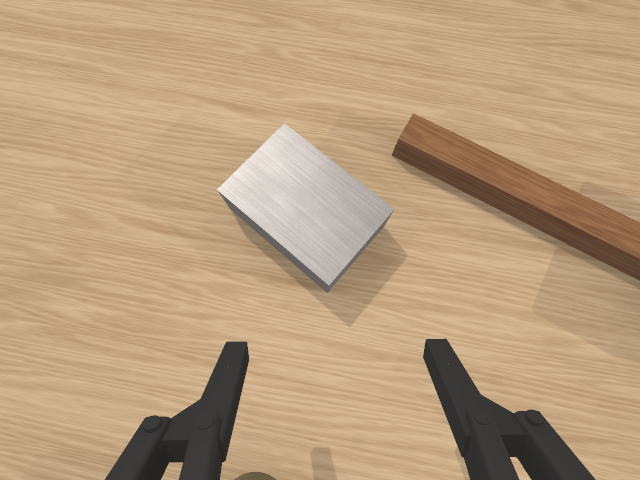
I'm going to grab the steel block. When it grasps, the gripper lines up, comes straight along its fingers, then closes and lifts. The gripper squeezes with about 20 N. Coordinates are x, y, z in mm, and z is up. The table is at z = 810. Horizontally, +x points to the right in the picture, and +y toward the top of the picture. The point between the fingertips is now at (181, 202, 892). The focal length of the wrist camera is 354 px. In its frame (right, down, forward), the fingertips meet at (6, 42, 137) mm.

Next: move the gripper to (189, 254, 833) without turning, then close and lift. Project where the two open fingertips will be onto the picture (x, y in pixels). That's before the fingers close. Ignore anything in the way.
(286, 254) and (402, 252)

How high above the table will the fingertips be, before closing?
23 mm

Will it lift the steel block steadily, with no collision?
No
